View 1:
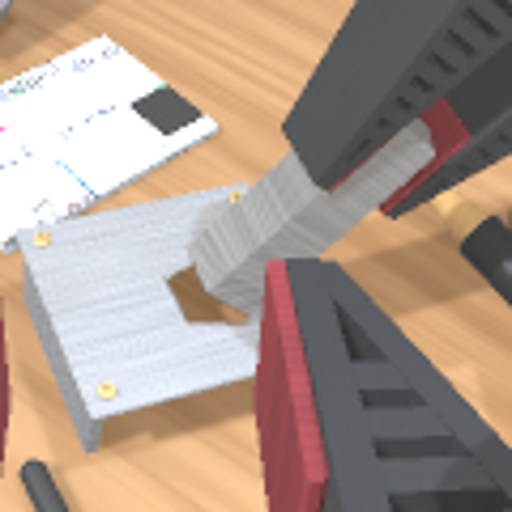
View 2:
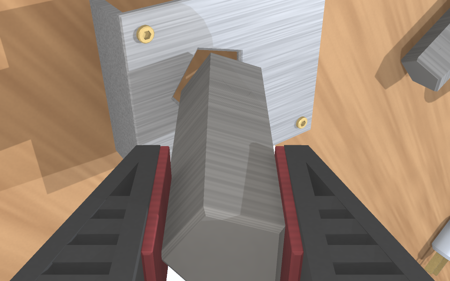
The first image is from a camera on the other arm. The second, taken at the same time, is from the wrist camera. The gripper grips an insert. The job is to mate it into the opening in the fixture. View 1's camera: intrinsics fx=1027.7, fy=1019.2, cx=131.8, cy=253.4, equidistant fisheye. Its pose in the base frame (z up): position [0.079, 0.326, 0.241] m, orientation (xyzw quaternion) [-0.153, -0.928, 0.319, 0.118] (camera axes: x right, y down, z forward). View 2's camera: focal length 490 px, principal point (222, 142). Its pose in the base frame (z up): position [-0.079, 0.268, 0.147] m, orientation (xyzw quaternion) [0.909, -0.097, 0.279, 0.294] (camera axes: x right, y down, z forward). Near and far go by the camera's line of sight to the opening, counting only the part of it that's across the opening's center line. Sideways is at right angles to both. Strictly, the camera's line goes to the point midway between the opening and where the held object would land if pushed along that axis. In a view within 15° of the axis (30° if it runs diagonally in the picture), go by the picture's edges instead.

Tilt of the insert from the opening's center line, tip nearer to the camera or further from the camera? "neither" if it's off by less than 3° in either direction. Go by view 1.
nearer

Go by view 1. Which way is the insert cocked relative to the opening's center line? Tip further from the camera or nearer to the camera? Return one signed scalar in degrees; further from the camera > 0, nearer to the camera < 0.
-20.8

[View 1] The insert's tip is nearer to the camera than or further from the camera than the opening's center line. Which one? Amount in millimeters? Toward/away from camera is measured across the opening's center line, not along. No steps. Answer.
nearer, 1.2 mm
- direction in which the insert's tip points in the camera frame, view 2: [0.00, -0.56, 0.83]
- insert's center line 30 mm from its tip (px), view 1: (309, 199)
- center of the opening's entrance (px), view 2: (211, 84)

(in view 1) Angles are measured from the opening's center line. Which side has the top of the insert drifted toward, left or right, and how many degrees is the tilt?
Right, 28.0°

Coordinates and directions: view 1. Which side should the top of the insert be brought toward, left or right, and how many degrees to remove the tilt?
Left, 28.0°
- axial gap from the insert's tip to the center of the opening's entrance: 5.9 mm
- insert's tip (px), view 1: (219, 279)
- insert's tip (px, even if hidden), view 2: (224, 89)
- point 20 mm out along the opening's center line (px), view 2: (256, 117)
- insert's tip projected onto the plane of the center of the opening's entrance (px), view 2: (212, 80)
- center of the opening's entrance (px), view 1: (213, 289)
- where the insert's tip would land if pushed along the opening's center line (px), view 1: (214, 294)
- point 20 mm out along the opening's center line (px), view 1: (229, 236)
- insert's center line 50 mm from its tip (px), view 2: (225, 220)
